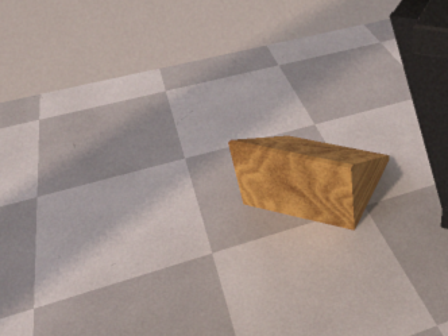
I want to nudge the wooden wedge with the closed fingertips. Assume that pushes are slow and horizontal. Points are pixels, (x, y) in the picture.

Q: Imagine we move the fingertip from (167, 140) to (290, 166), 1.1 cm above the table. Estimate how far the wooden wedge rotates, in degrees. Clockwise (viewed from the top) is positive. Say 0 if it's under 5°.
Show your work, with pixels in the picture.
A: In the picture, it goes mostly right.
The center of mass is at (310, 170).
The push's line passes through the center of mass.
Pushing right, through the center of mass, slides it with almost no turn.
Answer: 0
